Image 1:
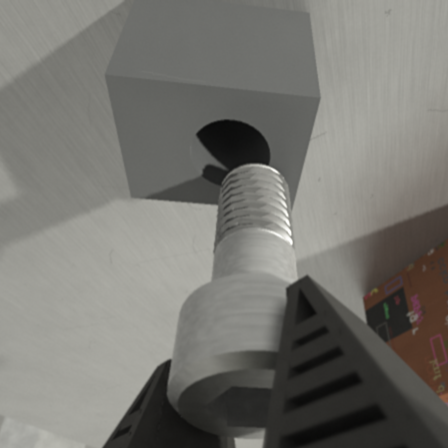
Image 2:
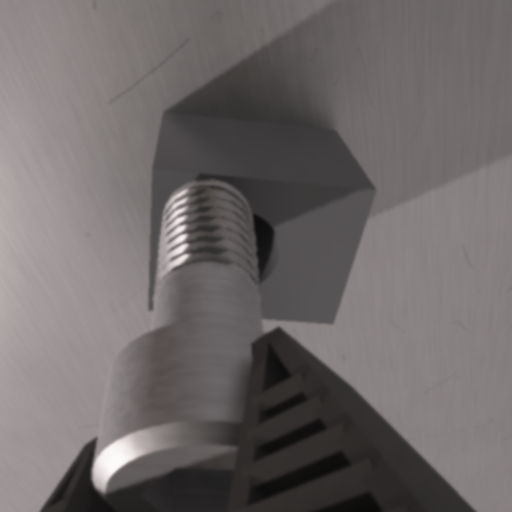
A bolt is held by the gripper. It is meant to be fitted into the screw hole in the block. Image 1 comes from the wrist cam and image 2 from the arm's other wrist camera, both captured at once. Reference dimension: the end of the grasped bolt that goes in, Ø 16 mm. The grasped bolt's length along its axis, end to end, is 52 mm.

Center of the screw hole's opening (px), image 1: (230, 156)
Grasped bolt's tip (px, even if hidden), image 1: (254, 193)
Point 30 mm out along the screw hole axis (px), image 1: (222, 270)
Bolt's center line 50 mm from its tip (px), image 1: (254, 394)
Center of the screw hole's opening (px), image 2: (234, 253)
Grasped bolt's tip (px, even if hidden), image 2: (207, 218)
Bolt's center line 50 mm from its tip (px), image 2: (206, 478)
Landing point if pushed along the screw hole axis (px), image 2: (207, 213)
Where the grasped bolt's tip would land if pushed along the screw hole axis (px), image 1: (254, 186)

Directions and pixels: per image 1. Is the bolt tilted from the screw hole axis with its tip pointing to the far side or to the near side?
Far side

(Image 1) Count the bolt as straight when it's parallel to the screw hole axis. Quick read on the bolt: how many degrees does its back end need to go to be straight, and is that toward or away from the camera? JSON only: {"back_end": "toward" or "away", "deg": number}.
{"back_end": "away", "deg": 9}

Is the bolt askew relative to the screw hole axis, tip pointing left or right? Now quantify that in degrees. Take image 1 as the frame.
0 degrees

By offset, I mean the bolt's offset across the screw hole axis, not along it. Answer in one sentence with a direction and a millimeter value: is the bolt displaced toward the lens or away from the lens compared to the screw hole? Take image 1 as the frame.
It is displaced 7.8 mm away from the lens.

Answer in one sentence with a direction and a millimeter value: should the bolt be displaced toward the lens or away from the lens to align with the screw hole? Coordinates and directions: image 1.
It should be displaced 7.8 mm toward the lens.

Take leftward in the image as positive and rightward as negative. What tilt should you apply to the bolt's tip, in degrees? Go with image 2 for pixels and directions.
2°
